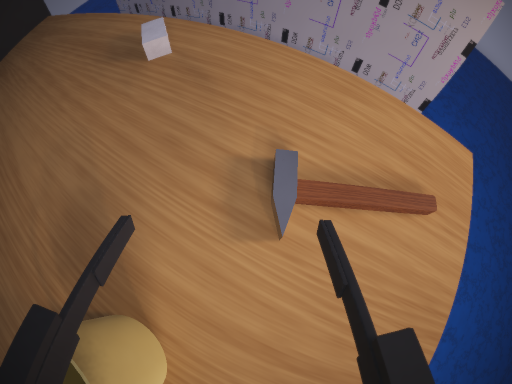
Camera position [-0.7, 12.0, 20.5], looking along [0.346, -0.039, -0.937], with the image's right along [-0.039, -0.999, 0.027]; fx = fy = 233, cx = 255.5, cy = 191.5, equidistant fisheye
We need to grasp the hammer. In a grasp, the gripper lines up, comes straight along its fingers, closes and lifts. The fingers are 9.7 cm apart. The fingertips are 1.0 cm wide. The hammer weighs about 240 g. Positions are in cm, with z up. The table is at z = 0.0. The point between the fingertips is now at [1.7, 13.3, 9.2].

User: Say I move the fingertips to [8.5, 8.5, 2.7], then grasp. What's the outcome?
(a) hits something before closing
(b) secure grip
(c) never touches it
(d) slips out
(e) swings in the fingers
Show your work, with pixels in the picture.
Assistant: Open fingertips: [231, 160] and [339, 163]
Their height above the table: 2.7 cm
Way in: clear.
Between the pads: nothing. They close 0.4 cm to the side of it.
Answer: c

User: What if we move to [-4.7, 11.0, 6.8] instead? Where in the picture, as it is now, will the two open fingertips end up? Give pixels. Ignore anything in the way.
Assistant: [185, 336] and [348, 332]

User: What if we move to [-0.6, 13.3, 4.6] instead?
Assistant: [161, 268] and [301, 273]

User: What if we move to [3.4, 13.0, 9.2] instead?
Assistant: [142, 192] and [320, 194]

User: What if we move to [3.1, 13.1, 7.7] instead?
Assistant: [149, 204] and [311, 207]

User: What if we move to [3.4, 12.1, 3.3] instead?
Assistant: [183, 217] and [309, 219]

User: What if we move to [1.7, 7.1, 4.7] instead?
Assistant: [249, 236] and [377, 233]

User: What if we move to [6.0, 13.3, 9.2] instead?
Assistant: [143, 151] and [307, 151]

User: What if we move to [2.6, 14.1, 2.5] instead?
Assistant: [163, 230] and [283, 233]
